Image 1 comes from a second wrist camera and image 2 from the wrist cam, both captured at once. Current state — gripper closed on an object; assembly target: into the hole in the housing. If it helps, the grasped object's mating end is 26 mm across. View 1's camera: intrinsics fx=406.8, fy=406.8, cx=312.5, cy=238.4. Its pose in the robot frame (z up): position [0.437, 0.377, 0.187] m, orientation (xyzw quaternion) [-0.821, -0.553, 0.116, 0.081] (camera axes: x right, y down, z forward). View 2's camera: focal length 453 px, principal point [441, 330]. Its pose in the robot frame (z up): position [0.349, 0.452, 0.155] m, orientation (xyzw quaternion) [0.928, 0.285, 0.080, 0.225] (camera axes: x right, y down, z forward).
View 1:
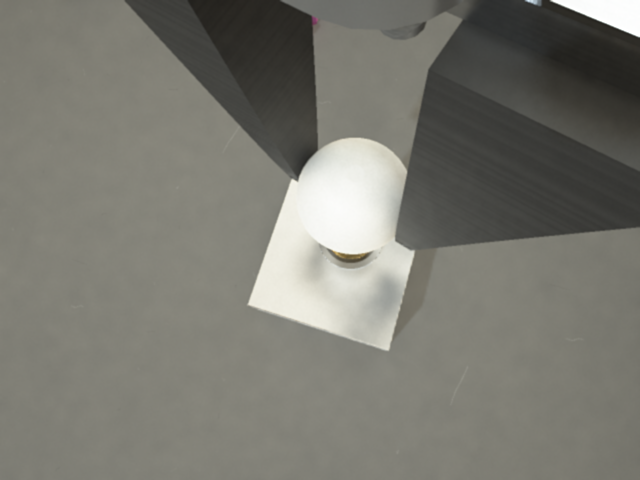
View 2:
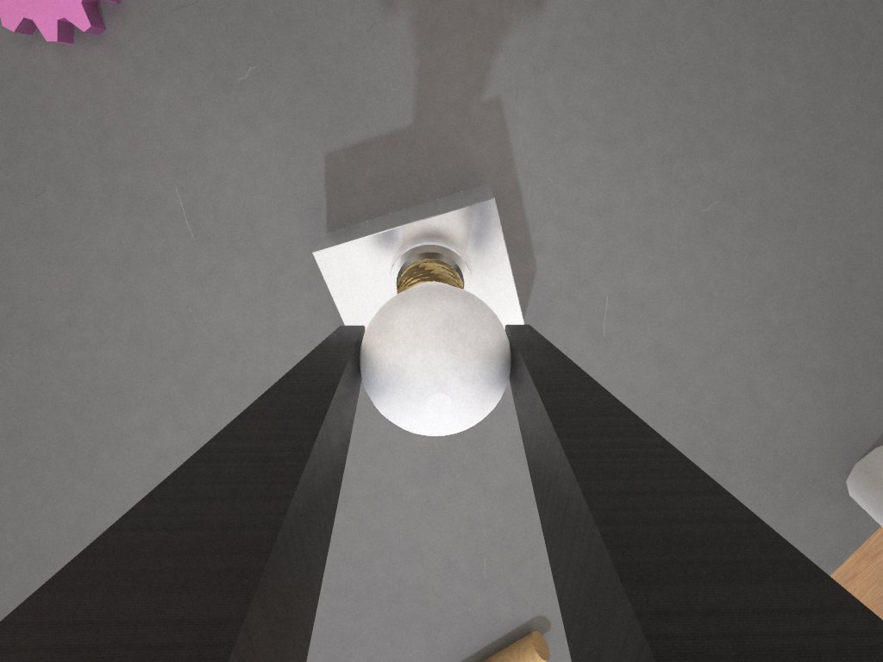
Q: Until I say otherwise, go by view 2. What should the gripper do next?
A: It's lined up and straight, so slide it straight in.

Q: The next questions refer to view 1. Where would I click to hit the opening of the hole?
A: [350, 237]

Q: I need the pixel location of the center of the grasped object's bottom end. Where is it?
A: [350, 234]

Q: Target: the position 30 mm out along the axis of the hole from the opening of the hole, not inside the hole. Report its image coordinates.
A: [349, 218]

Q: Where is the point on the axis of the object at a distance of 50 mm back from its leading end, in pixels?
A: [353, 199]

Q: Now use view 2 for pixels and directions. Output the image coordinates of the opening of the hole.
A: [430, 284]

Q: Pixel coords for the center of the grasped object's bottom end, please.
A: [430, 289]

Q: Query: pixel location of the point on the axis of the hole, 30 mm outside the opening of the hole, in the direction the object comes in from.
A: [430, 317]

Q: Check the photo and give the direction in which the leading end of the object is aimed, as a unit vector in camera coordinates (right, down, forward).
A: [-0.05, -0.45, 0.89]

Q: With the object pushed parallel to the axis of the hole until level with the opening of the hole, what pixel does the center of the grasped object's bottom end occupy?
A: [430, 284]

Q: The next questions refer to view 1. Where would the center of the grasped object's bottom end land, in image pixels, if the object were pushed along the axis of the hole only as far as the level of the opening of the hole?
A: [350, 237]
